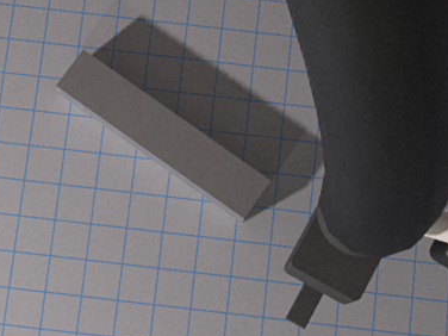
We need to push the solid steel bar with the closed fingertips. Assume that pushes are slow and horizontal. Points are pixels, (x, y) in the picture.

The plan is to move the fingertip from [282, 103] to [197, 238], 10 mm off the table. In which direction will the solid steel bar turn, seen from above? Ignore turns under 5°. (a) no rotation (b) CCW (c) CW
c
